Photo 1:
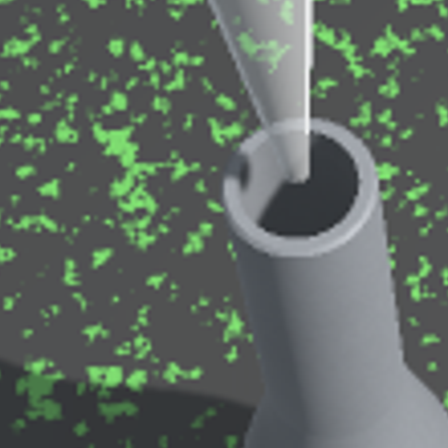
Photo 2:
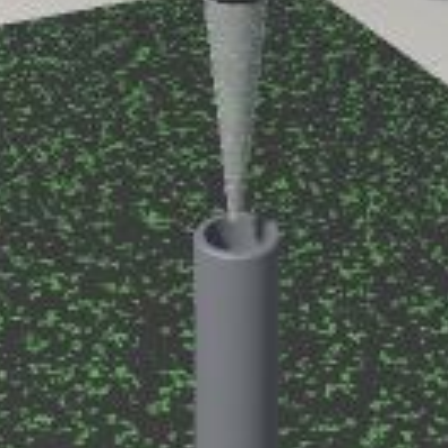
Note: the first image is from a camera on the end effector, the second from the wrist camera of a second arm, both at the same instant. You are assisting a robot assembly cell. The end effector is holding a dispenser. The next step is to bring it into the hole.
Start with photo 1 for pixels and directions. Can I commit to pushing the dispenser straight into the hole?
Yes. It's lined up and straight, so push it straight in.
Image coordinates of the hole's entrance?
[298, 184]
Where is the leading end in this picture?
[295, 172]
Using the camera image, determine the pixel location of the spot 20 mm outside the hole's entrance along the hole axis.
[274, 56]
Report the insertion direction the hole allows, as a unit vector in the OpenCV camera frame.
[0.08, 0.46, 0.88]
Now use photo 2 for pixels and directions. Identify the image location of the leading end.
[235, 219]
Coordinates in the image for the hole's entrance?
[237, 233]
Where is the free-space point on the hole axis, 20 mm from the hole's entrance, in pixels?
[237, 108]
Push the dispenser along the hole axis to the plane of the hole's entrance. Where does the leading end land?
[235, 233]
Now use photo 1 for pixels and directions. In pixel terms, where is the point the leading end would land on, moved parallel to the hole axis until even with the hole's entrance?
[298, 186]
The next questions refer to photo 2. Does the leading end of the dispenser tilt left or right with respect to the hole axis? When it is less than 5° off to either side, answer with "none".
none
